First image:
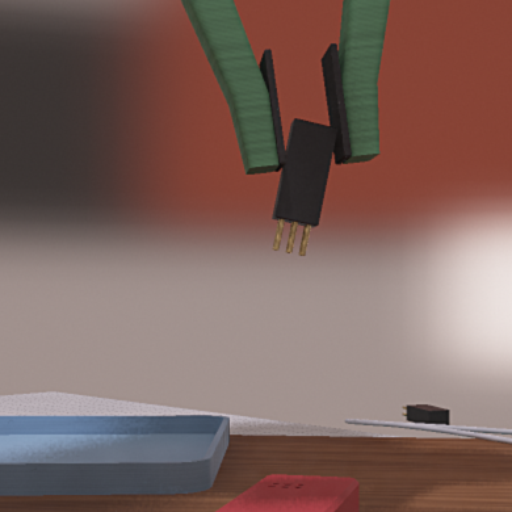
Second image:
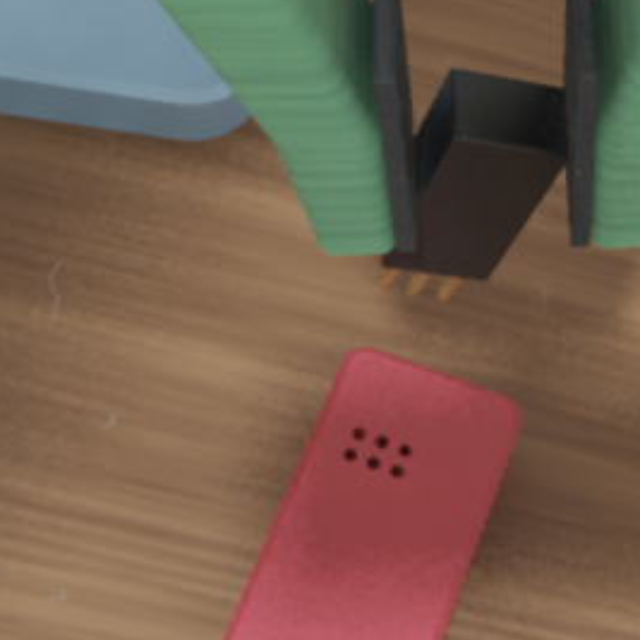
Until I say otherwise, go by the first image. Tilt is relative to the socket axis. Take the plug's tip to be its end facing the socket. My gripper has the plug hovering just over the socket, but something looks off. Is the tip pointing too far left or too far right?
Too far left.
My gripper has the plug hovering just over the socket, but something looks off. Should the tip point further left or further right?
Further right.
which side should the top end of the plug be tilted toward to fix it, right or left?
left
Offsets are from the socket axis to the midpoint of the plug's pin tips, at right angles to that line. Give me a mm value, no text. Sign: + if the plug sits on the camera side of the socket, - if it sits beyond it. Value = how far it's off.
5.4
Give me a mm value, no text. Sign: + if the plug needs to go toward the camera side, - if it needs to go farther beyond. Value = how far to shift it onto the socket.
-5.4
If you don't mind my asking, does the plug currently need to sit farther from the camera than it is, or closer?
farther
